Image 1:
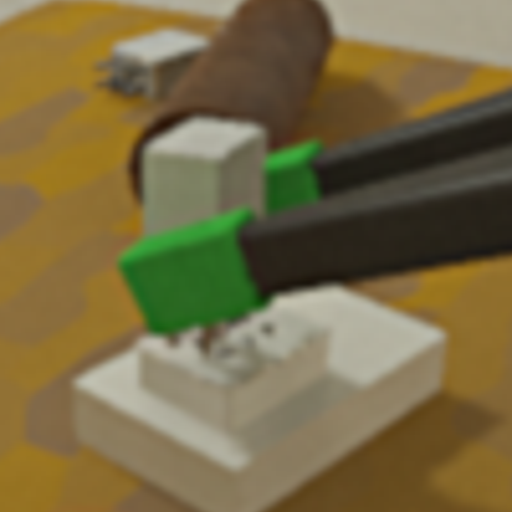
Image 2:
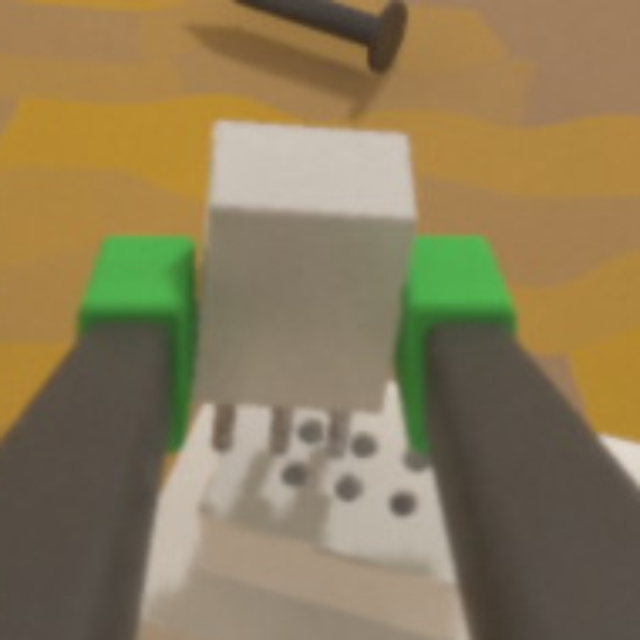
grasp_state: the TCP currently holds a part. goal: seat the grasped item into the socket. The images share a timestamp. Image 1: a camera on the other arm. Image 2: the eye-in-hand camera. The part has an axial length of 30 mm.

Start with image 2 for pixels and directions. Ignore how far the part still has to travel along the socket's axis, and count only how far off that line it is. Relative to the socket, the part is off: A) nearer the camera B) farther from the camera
B
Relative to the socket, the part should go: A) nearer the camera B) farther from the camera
A
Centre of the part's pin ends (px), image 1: [204, 335]
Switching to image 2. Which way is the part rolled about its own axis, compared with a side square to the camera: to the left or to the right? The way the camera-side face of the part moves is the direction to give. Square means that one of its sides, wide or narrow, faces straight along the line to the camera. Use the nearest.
Right
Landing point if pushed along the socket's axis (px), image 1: [204, 354]
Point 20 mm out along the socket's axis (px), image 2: [364, 312]
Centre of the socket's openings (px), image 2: [355, 466]
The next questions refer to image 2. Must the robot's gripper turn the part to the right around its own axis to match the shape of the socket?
No
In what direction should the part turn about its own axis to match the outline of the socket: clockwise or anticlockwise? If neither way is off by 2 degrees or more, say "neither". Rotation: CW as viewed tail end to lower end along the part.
Clockwise
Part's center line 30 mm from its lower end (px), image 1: [206, 138]
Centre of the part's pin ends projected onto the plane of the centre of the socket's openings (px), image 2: [278, 449]
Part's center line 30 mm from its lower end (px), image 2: [312, 170]
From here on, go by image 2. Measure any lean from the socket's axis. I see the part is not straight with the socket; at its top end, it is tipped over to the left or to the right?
It is tipped to the right.
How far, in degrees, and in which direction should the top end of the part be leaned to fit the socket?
5° to the left
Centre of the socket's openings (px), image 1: [235, 335]
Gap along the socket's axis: 3.2 mm
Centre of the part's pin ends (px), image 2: [278, 426]
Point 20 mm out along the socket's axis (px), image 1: [237, 215]
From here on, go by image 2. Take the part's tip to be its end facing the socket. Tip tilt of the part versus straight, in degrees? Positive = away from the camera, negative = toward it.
-3°
